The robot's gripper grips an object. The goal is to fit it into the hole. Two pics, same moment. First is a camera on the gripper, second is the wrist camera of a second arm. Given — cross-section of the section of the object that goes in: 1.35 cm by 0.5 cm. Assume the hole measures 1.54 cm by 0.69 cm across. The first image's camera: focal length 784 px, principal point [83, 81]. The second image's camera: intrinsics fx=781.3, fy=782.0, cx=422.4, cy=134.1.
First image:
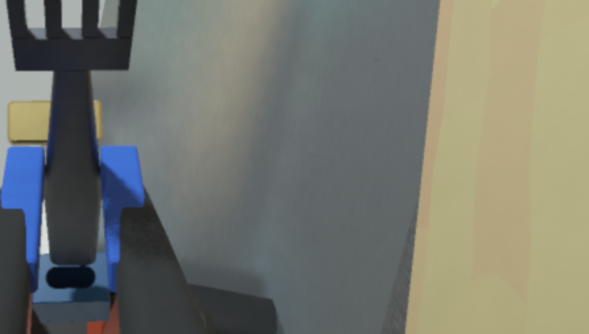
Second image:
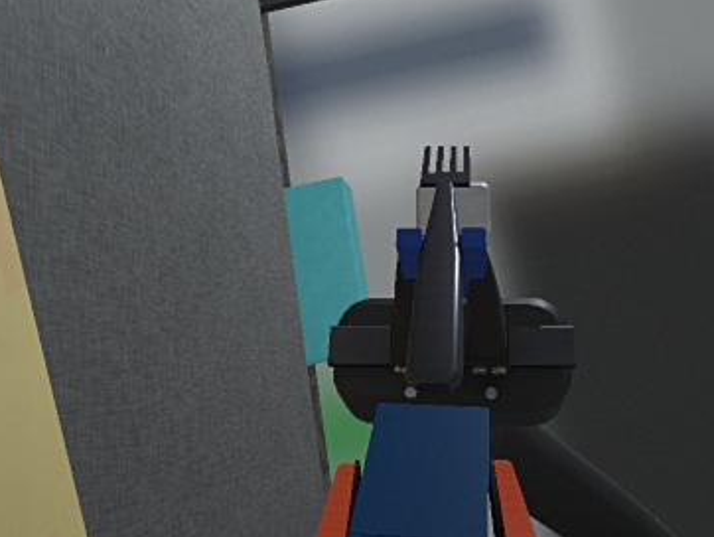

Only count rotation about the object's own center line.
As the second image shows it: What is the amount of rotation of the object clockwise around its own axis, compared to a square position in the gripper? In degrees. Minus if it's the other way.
0
